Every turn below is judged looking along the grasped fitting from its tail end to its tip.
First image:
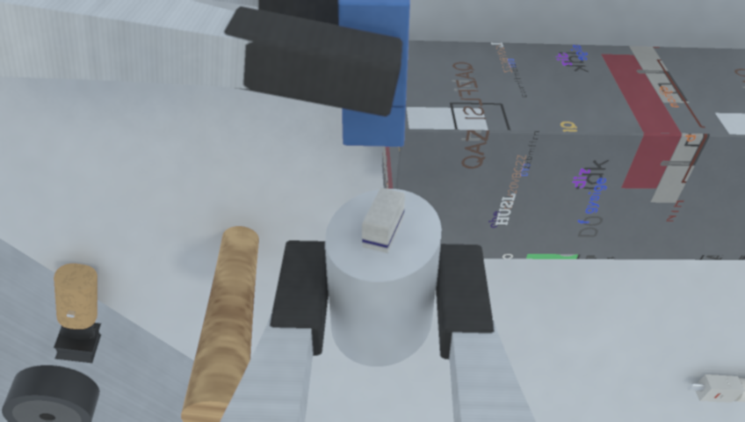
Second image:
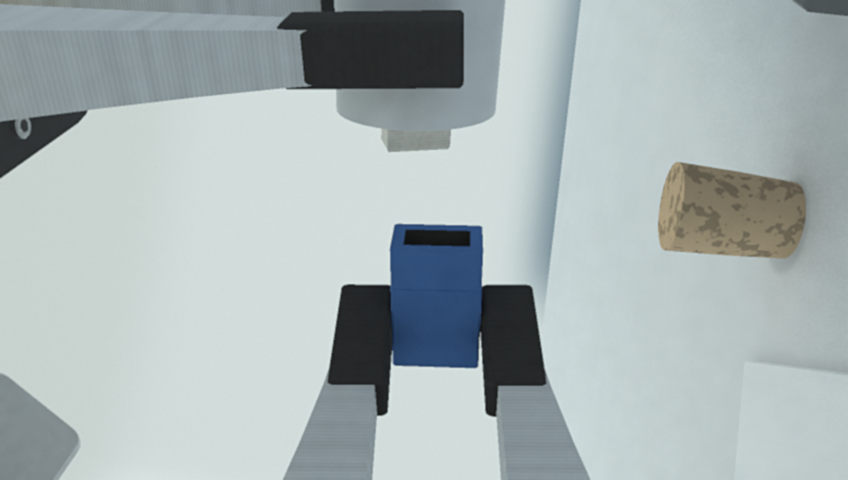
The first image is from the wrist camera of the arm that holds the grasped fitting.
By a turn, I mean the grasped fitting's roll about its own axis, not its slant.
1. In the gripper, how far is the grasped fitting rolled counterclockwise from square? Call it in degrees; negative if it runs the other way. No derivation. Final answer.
17
